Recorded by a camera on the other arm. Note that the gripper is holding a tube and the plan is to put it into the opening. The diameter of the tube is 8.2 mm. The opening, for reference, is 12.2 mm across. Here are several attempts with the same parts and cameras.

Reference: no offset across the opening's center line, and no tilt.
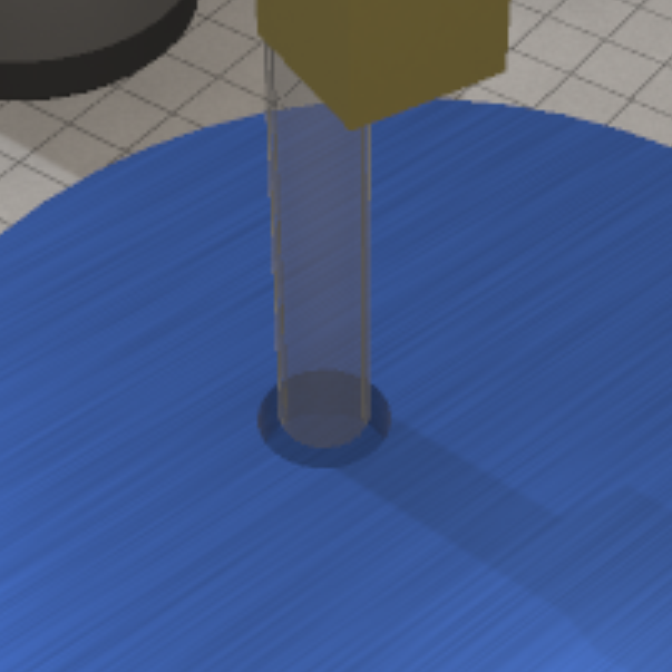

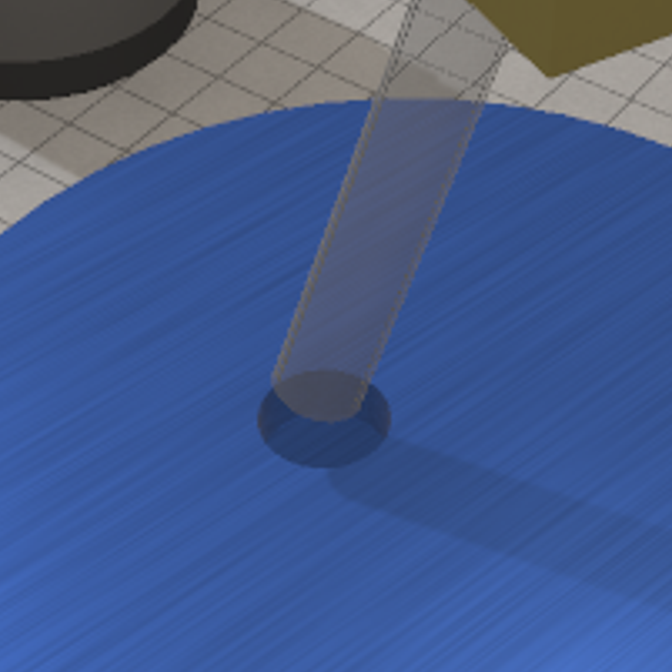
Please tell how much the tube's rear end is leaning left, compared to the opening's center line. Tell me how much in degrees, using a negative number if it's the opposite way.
-17
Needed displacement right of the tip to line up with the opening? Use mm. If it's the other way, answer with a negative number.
+1
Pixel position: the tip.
[316, 389]

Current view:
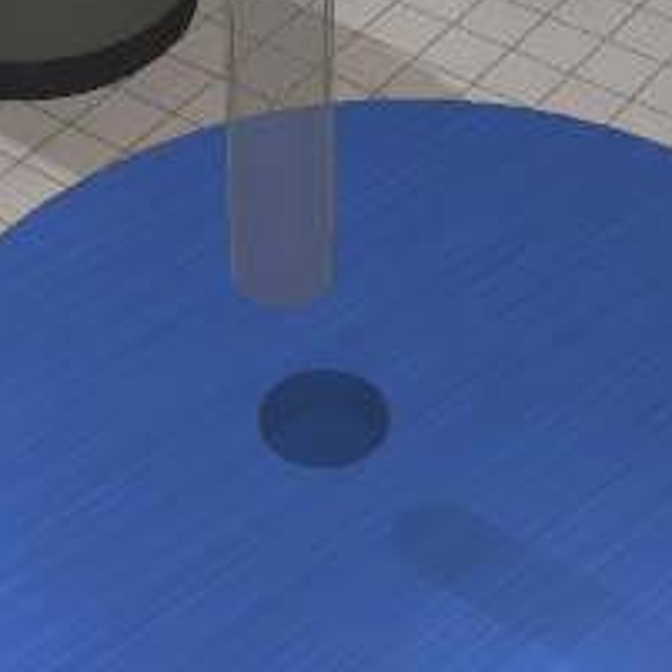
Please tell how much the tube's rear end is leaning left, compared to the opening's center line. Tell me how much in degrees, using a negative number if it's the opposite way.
-1
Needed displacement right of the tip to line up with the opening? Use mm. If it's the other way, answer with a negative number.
+3
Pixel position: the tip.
[281, 274]

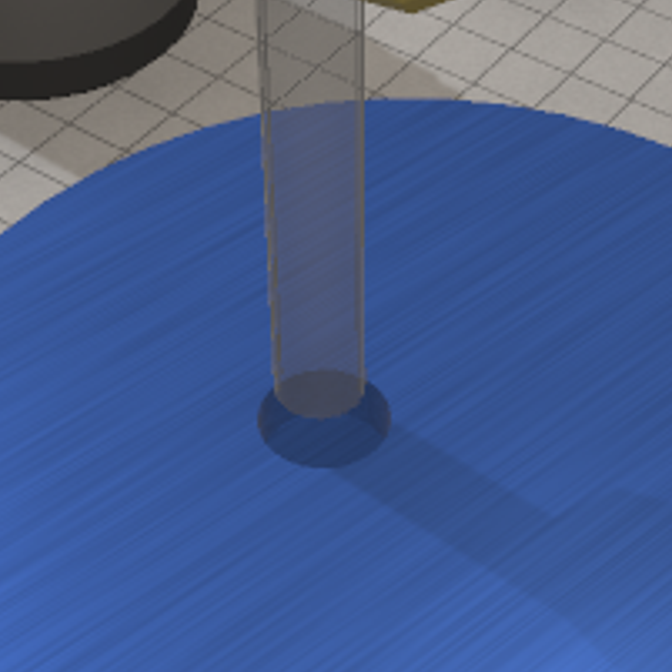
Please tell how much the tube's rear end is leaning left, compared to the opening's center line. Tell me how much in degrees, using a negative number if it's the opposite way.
0
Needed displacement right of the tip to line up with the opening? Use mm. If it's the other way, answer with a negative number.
0
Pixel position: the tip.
[319, 385]

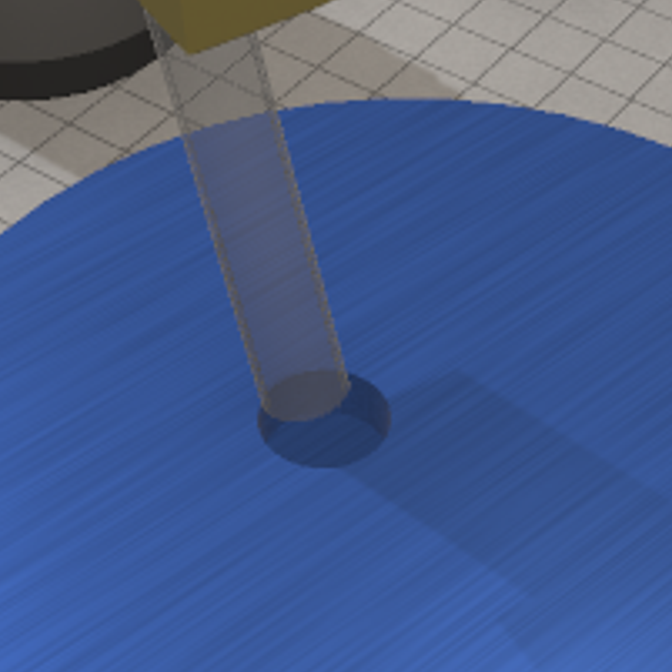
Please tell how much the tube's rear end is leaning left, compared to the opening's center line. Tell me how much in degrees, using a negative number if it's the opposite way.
+11
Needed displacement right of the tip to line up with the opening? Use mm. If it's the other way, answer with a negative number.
+2
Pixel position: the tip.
[305, 392]

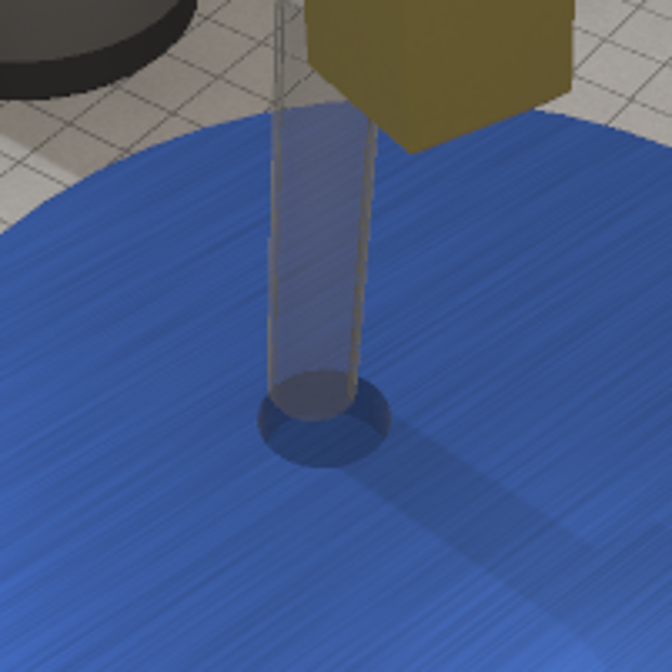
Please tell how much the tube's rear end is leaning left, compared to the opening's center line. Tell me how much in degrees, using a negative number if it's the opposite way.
-3
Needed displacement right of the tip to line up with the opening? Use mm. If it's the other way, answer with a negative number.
+1
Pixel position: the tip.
[311, 385]
